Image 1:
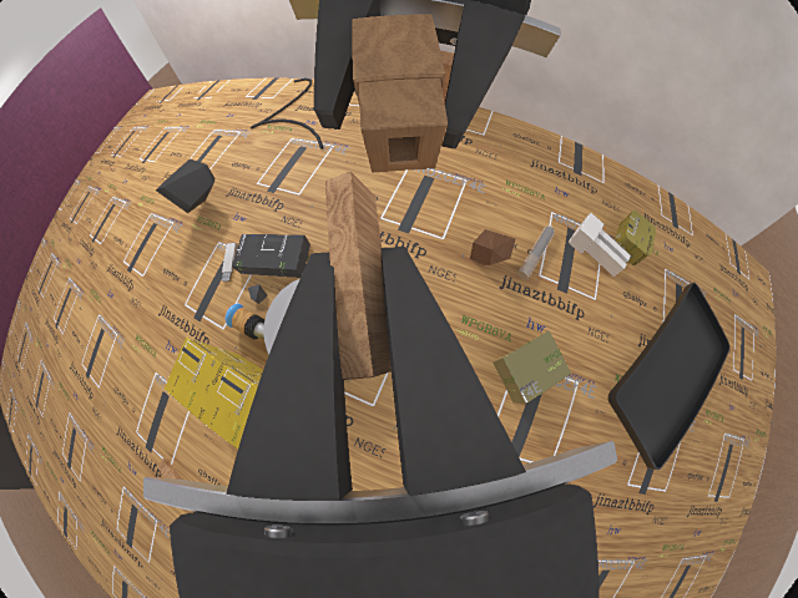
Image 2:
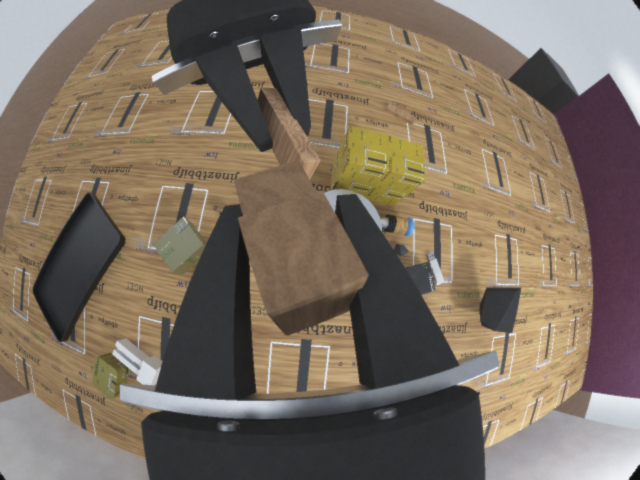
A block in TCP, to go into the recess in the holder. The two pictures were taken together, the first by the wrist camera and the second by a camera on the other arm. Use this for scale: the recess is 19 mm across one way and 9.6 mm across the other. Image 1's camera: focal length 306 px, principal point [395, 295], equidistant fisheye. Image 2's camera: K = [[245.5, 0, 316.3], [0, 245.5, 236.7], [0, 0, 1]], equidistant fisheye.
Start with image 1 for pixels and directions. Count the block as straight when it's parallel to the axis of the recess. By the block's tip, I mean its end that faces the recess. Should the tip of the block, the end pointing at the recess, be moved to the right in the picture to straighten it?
Yes
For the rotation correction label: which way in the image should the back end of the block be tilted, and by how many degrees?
Left, 3°
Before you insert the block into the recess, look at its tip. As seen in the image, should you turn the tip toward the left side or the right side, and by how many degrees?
The right side, 3 degrees
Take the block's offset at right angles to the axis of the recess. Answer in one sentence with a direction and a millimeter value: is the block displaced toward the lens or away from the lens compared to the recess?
It is displaced 3.5 mm away from the lens.
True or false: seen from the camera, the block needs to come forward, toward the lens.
True
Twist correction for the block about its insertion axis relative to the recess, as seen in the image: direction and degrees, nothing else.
clockwise 18°
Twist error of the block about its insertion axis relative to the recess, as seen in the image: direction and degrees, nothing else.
counterclockwise 18°
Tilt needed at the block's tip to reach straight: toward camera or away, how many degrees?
Toward, 11°
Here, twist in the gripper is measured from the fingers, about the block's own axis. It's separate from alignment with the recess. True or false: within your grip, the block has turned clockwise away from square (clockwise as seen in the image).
False
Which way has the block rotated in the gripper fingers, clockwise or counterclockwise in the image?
Counterclockwise
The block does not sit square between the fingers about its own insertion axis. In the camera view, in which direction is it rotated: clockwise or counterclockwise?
Counterclockwise
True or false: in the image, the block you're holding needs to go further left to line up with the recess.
False
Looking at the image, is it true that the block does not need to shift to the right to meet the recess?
No
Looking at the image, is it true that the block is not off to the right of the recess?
Yes
